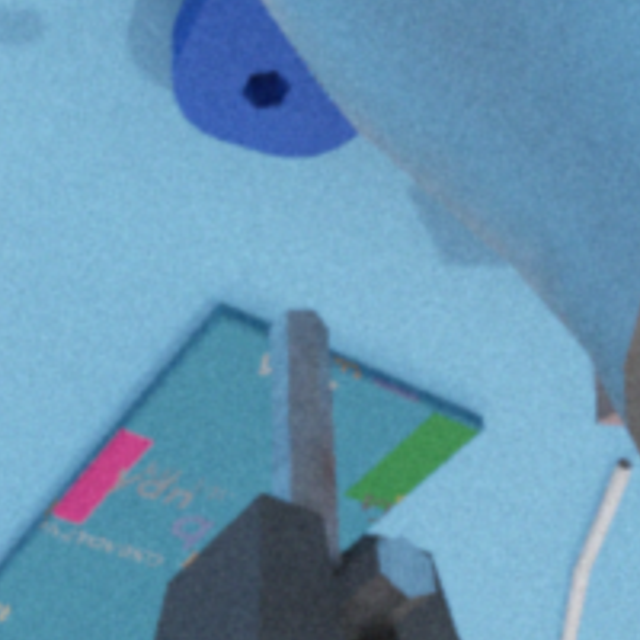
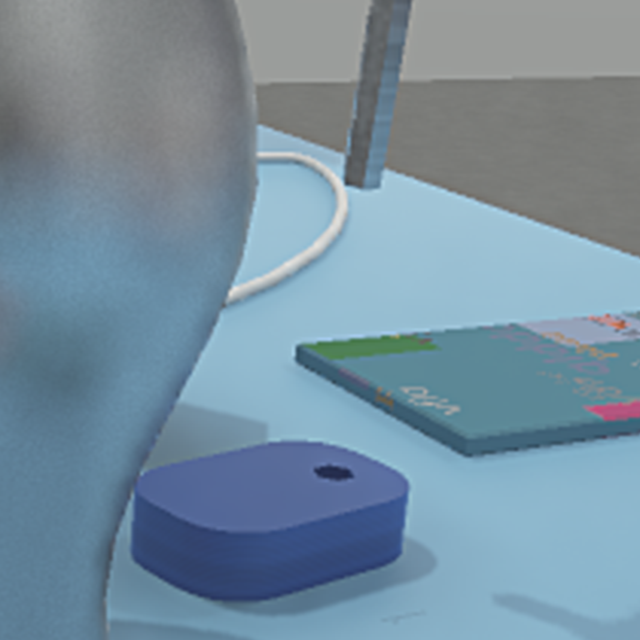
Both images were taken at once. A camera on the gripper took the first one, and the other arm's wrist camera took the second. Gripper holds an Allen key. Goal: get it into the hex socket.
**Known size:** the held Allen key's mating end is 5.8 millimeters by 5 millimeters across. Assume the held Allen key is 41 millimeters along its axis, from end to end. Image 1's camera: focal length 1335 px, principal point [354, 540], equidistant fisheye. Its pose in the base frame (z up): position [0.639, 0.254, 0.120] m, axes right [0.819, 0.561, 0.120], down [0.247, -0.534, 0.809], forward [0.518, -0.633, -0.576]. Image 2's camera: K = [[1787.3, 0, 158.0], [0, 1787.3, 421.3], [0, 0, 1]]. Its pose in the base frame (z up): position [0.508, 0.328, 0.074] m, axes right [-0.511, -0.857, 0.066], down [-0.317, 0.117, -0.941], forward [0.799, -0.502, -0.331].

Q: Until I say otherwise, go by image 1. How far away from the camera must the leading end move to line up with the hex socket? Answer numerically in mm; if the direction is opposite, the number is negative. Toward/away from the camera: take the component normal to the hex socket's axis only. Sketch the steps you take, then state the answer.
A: Image 1: leading end at [299, 325], hex socket at [265, 90]
Image 2: leading end at [360, 185], hex socket at [333, 472]
Let g be the gap along the axis, d the offset away from image 1's camera, and s the offset to the right in image 1
s ≈ 0.4 mm
In image 1 it looks 23.6 mm out along the axis: 0.58 g + 0.82 d = 23.6
In image 2 it looks 39.1 mm out along the axis: 0.94 g + 0.34 d + 0.08 s = 39.1
Solving: g = 41.9 mm, d = -0.8 mm
So: +0.8
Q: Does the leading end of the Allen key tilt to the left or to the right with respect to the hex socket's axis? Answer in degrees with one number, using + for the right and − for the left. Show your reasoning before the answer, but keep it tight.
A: Leading end at [299, 325]
20 mm back along its center line: [304, 478]
If it were straight, that would be at [320, 482]
The difference has a component of 15.7 px to the left
At about 11.14 px/mm, that's 15.7 / 11.14 = 1.4 mm
Its rear end leans asin(1.4 / 20) = 4° that way, so its leading end points to the right
So: +4
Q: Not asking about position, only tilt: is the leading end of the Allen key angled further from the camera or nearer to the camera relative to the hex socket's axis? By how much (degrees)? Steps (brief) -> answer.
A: If it were straight, the Allen key would be seen about 45° from end-on
It's seen about 43° from end-on
Its rear end leans 45 - 43 = 2° nearer to the camera, so its leading end points further from the camera
So: further, 2°
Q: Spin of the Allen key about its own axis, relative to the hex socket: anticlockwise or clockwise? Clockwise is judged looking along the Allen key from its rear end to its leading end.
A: clockwise
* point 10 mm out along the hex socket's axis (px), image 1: [272, 138]
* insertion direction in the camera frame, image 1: [-0.12, -0.81, 0.58]
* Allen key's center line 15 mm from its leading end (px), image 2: [378, 75]
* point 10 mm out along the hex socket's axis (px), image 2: [340, 407]
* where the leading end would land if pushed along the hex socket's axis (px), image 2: [330, 473]
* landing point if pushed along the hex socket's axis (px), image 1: [268, 85]
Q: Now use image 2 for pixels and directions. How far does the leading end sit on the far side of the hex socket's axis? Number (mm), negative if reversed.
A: -0.5
